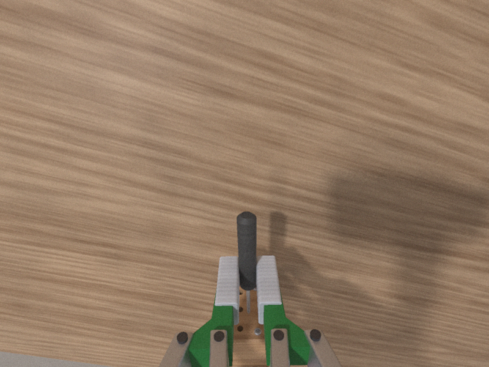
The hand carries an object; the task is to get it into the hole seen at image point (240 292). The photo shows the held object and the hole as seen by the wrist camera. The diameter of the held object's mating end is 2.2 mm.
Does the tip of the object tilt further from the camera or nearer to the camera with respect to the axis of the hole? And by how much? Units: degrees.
0°
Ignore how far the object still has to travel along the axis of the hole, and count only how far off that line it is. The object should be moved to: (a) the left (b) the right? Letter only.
a
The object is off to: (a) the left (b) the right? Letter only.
b
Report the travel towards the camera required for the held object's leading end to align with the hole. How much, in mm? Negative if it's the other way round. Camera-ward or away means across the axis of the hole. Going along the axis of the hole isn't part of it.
-16.5
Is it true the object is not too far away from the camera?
Yes
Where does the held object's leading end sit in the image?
(248, 314)
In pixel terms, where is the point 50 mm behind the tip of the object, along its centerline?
(247, 258)
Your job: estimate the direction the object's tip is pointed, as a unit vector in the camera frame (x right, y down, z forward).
[0.02, 0.84, 0.54]
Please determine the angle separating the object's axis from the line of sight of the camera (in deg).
33°
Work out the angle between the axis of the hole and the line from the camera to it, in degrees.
37°
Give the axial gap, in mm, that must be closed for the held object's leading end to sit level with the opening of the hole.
0.2 mm
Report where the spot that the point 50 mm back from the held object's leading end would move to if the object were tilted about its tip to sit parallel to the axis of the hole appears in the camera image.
(247, 258)
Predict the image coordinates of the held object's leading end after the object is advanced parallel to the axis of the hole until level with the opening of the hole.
(248, 314)
